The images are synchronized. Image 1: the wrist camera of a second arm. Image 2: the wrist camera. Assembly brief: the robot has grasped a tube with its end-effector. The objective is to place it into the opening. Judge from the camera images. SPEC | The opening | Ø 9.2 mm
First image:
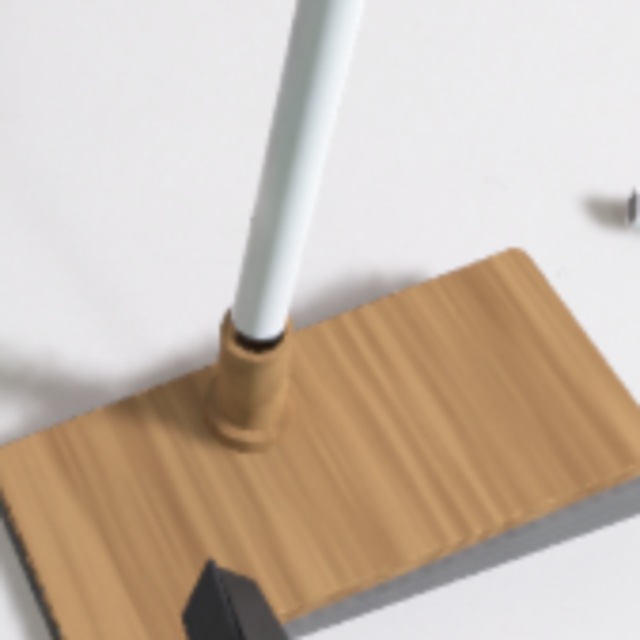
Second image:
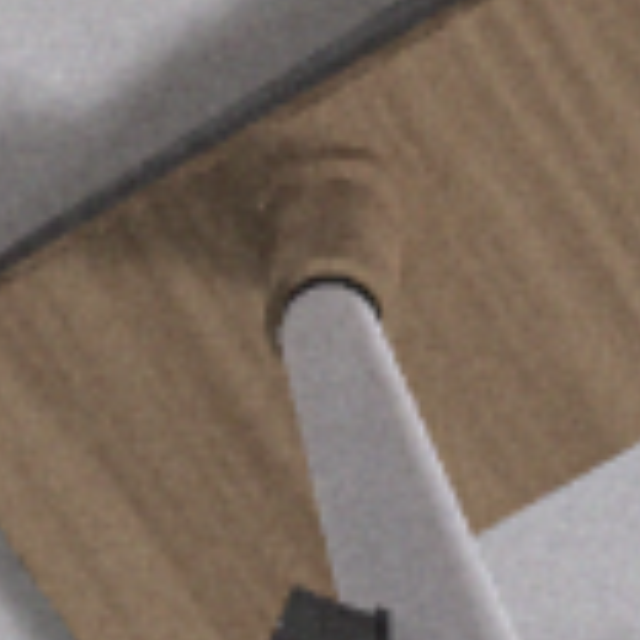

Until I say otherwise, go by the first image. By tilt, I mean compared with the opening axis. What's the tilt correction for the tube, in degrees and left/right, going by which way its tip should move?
5° right
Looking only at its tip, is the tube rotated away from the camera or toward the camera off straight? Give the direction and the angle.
Toward the camera, 11°
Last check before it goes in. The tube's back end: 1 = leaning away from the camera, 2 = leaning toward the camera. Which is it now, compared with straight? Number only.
1
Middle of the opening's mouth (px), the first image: (257, 329)
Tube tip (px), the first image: (257, 317)
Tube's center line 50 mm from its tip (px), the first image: (311, 82)
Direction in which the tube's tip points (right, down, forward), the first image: [-0.02, 0.71, 0.70]
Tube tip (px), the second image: (329, 334)
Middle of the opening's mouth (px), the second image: (331, 321)
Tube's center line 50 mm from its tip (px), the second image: (363, 438)
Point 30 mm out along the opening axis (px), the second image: (319, 443)
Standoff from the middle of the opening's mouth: 3.5 mm
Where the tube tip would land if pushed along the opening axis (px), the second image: (330, 321)
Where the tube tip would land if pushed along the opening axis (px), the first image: (256, 329)
